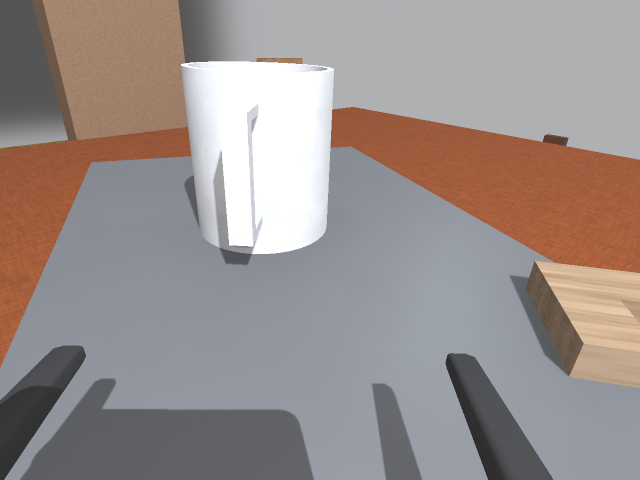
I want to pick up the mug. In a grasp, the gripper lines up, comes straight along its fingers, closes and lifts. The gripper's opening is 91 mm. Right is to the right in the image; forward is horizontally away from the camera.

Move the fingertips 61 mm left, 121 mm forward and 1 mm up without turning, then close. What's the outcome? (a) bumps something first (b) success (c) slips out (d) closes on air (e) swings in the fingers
b
